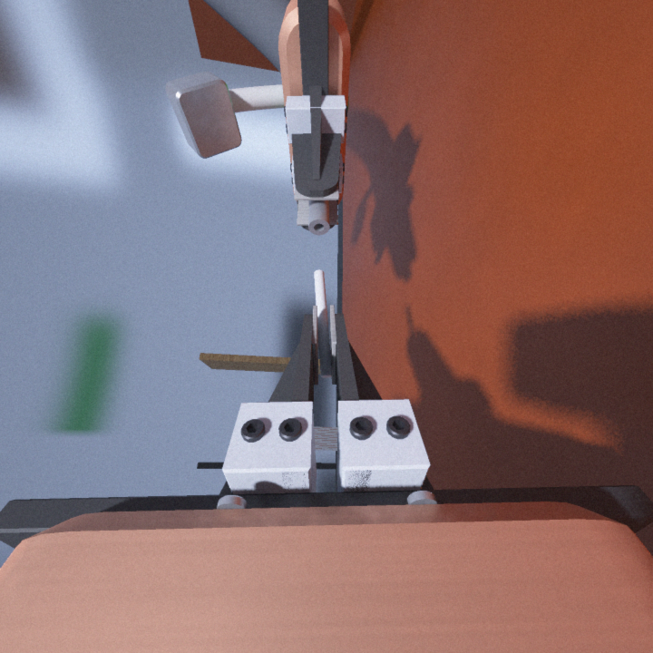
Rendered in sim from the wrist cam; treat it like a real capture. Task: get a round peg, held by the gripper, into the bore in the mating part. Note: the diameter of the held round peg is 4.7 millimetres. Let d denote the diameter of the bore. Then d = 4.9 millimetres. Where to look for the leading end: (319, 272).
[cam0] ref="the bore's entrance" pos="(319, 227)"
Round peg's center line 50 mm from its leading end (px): (326, 376)
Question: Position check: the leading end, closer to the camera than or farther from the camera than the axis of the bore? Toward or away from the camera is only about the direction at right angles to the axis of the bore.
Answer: Farther
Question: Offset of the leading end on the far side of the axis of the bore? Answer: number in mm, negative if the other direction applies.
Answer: 9.2
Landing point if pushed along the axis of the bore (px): (318, 241)
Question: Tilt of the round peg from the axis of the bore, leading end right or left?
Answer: Left
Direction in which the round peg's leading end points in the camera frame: [-0.07, -0.91, 0.42]
